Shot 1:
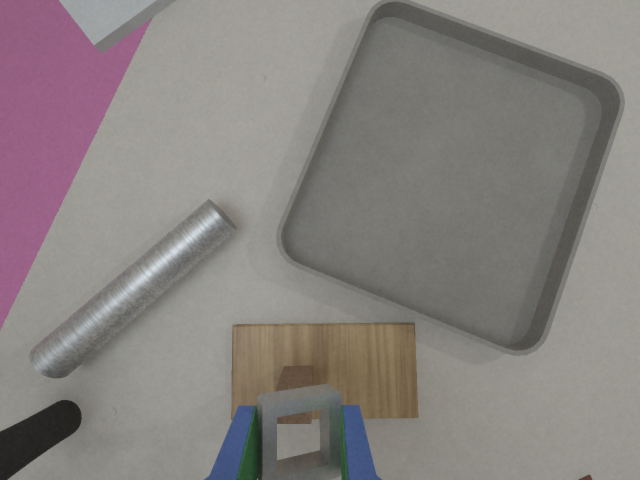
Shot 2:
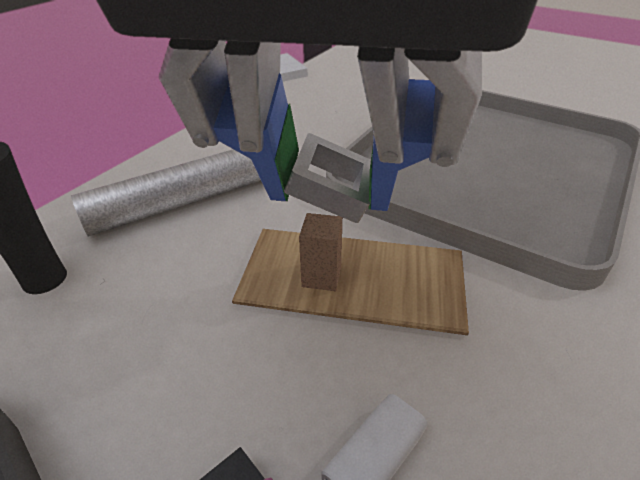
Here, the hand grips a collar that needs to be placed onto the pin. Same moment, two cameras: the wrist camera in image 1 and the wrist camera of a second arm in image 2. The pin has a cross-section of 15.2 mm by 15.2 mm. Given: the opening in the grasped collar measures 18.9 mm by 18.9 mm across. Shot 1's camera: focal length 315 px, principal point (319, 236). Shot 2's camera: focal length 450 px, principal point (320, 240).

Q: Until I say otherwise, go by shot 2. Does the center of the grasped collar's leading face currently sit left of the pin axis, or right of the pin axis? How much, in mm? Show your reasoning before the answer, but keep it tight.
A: Leading end at (327, 186), pin at (321, 226)
Gap along the axis ≈ 19.3 mm
Pushed straight on, it lands at (327, 226)
Its miss has a component of 6.0 px right
Scale that way ≈ 2.5 px/mm
Offset = 6.0 / 2.5 = 2.4 mm
Answer: right, 2.4 mm

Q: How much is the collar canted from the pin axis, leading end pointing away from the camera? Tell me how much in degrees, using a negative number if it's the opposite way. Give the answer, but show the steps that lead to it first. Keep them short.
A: Leading end at (327, 186)
10 mm back along its center line: (337, 165)
If it were straight, that would be at (327, 163)
The difference has a component of 0.6 px toward the camera
At about 1.5 px/mm, that's 0.6 / 1.5 = 0.4 mm
Its rear end leans asin(0.4 / 10) = 2° that way, so its leading end points away from the camera
Answer: 2

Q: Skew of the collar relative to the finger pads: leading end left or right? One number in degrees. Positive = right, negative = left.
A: -22

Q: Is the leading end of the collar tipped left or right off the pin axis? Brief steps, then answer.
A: Leading end at (327, 186)
10 mm back along its center line: (337, 165)
If it were straight, that would be at (327, 163)
The difference has a component of 10.2 px right
At about 2.8 px/mm, that's 10.2 / 2.8 = 3.6 mm
Its rear end leans asin(3.6 / 10) = 21° that way, so its leading end points left
Answer: left

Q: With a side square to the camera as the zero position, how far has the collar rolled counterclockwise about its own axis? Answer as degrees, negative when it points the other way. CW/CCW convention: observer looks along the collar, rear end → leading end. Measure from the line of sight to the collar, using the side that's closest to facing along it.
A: 6

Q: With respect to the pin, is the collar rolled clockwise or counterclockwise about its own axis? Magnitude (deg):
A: 0°
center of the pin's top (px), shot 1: (293, 405)
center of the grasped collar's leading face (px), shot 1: (295, 428)
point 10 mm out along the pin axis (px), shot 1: (291, 416)
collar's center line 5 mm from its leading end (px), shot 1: (300, 435)
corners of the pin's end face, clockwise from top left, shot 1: (276, 387), (311, 387), (311, 423), (276, 424)
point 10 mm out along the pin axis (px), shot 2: (321, 206)
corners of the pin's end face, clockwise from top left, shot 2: (306, 212), (342, 216), (337, 240), (298, 236)
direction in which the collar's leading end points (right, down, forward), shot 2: [-0.36, 0.67, 0.65]
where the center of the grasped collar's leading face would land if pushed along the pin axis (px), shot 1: (299, 405)
